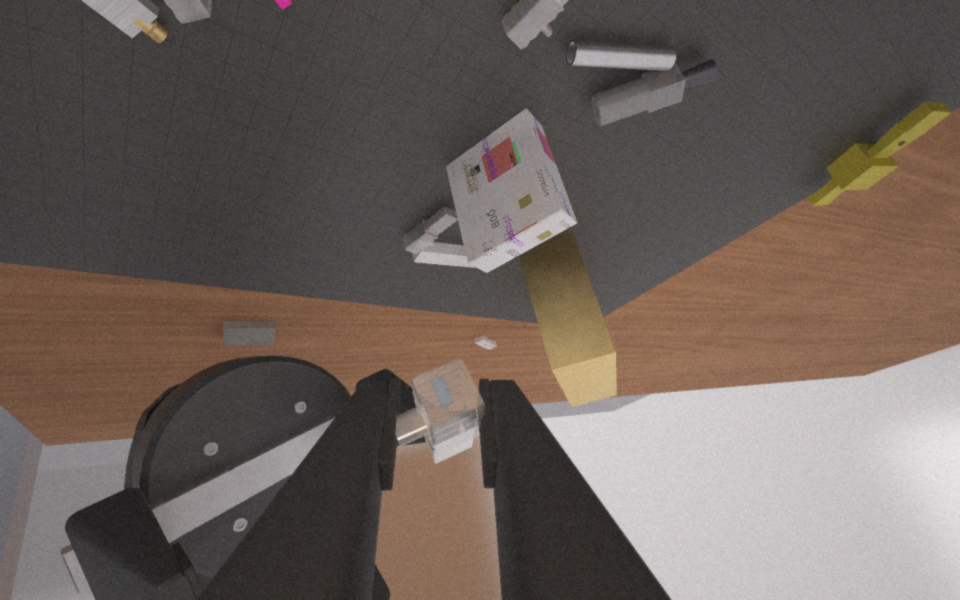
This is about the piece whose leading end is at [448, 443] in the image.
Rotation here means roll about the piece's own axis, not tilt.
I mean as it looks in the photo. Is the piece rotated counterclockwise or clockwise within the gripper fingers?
counterclockwise
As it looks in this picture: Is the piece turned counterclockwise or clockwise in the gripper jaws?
counterclockwise
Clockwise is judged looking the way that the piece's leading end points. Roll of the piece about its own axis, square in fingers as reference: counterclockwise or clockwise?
counterclockwise
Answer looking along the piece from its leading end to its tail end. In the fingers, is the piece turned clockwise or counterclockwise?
clockwise
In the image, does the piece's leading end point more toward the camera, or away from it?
away
